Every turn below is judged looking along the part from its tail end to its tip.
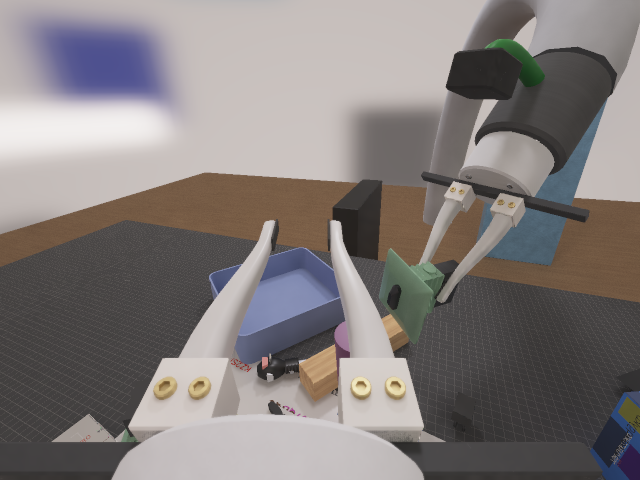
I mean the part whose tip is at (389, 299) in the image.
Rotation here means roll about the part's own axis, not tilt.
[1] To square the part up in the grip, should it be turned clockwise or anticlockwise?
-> Clockwise
